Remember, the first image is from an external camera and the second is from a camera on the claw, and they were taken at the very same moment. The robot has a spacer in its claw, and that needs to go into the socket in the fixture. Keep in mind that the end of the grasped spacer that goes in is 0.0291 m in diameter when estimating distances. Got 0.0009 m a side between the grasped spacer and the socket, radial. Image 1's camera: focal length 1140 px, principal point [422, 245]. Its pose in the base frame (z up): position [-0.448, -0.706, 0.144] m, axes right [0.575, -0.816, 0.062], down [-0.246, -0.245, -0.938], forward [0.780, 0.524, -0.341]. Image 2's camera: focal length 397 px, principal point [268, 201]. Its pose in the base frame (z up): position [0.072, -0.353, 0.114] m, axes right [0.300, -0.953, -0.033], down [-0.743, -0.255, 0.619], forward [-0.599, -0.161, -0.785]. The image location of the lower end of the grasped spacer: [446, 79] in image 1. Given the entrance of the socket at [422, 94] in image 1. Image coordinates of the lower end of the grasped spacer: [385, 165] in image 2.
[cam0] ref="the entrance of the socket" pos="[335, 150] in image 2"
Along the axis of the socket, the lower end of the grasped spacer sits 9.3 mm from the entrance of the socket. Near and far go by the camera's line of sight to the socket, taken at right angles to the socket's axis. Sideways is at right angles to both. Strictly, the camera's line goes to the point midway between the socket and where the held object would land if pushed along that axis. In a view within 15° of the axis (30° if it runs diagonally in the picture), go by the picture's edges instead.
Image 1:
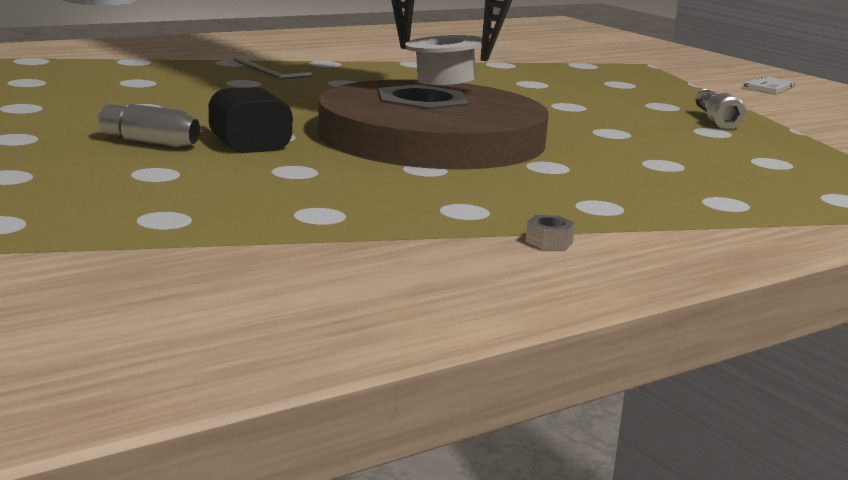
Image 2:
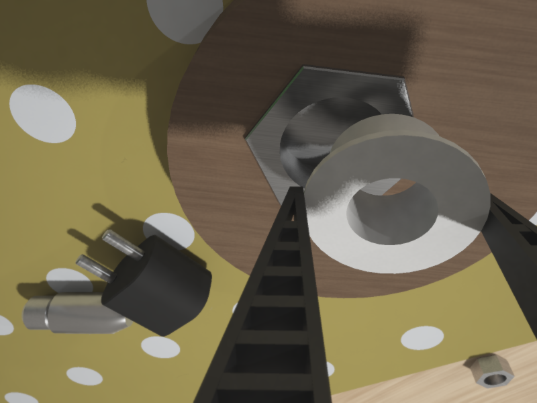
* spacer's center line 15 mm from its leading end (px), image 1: [445, 49]
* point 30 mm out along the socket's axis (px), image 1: [426, 35]
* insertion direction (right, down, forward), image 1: [-0.06, 0.94, 0.34]
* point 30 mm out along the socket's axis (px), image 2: [349, 221]
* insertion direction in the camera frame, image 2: [0.03, -0.62, 0.78]
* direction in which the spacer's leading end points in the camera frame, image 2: [0.15, -0.63, 0.76]
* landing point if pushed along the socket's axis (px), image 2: [378, 147]
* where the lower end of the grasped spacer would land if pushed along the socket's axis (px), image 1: [445, 97]

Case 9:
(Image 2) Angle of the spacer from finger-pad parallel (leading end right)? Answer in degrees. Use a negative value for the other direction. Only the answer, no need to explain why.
8

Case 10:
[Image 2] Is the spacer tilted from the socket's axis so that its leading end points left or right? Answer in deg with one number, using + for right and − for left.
7

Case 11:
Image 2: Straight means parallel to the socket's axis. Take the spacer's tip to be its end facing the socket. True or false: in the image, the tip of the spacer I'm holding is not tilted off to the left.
True

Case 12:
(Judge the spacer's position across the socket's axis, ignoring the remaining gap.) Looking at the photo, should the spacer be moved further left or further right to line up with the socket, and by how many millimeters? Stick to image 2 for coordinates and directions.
Further left, 11 mm

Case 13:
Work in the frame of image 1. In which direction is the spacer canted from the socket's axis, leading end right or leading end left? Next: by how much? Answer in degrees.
right, 7°

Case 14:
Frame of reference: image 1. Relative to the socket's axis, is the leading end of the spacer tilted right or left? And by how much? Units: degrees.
right, 7°
